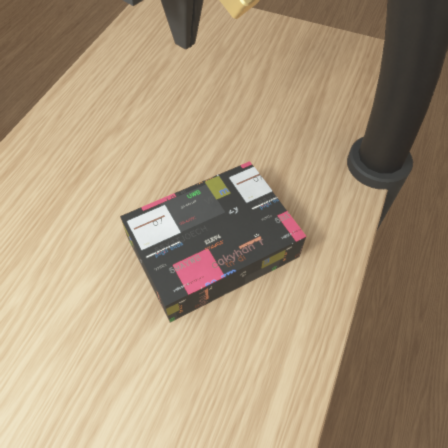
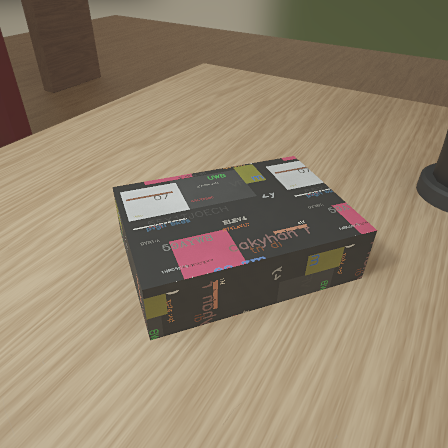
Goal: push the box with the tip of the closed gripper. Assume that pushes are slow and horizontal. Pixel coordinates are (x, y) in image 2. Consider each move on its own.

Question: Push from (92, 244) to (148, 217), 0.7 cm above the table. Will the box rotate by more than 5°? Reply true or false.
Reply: true

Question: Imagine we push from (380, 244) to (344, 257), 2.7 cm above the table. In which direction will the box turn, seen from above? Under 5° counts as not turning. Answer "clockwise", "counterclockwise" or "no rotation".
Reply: clockwise

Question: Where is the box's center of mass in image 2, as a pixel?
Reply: (234, 231)

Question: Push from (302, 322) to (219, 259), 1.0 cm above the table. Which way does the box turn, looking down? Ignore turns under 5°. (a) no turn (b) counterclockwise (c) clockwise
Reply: c

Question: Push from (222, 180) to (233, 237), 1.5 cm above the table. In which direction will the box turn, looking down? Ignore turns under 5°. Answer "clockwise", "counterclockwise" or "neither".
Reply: neither

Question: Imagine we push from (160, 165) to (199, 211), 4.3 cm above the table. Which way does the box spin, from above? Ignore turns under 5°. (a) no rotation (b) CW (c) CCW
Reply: c

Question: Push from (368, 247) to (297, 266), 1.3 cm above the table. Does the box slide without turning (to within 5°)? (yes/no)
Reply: no
